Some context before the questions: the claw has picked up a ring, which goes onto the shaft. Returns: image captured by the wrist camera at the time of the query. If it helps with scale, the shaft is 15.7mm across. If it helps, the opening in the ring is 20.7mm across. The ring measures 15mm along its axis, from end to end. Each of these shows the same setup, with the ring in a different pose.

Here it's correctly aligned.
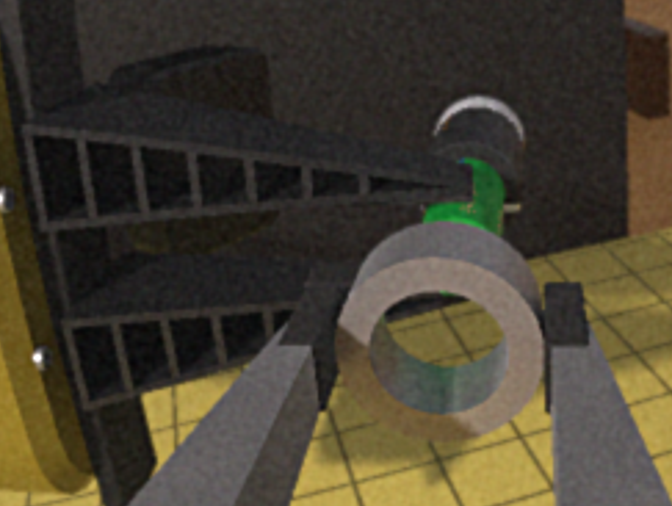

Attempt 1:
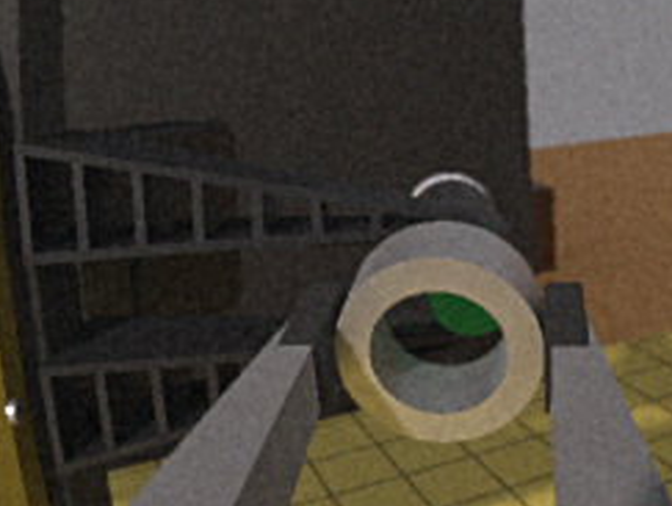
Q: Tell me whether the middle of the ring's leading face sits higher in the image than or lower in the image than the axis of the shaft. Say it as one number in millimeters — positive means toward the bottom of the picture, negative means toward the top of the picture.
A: -1.2
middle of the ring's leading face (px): (446, 310)

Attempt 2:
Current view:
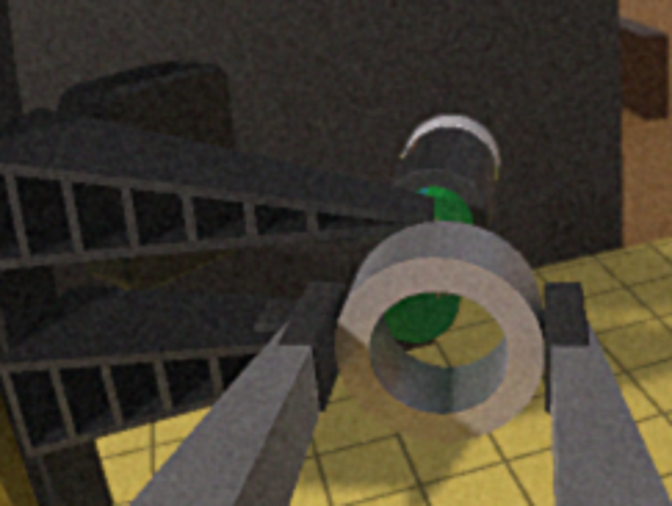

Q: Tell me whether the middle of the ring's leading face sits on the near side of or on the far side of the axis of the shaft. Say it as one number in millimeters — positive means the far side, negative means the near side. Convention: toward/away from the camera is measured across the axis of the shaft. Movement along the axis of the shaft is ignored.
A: -2.5
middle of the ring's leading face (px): (446, 310)

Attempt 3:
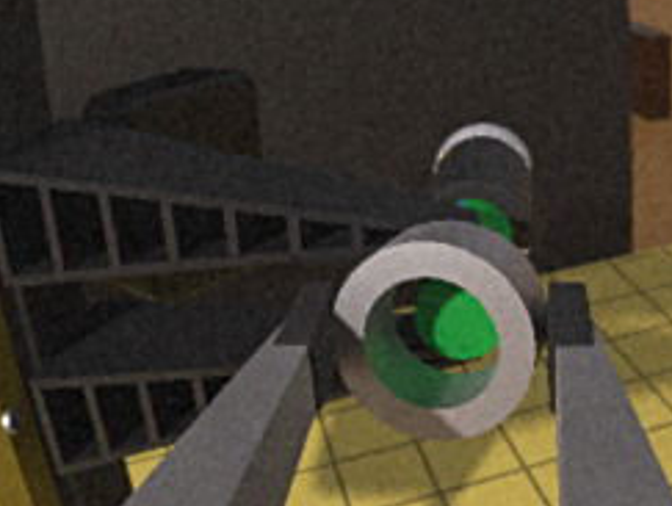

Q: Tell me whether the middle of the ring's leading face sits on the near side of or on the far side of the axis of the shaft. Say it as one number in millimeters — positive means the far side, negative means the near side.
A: -2.2
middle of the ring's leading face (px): (453, 313)
